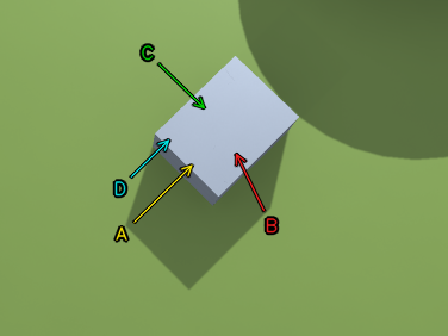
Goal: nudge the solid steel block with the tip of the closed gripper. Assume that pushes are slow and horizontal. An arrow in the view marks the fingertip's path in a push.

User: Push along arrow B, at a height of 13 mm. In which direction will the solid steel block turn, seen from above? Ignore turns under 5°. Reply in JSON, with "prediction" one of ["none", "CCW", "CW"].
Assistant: {"prediction": "none"}
